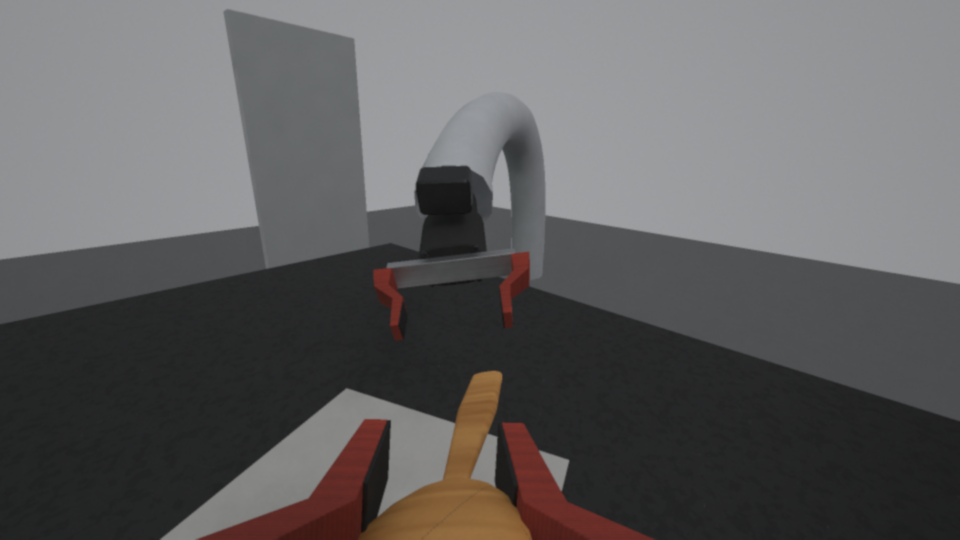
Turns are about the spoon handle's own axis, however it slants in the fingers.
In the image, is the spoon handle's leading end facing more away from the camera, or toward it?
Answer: Away

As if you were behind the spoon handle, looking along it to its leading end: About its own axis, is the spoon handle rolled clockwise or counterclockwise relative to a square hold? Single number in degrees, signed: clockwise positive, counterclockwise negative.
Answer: -12

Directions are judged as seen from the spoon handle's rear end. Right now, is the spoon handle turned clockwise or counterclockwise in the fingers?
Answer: Counterclockwise

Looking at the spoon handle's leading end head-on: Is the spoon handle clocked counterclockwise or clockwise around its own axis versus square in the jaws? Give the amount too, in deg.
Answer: Clockwise, 12 degrees

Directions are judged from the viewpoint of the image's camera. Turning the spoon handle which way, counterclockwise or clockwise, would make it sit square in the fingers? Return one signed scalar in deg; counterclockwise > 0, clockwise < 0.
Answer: -12
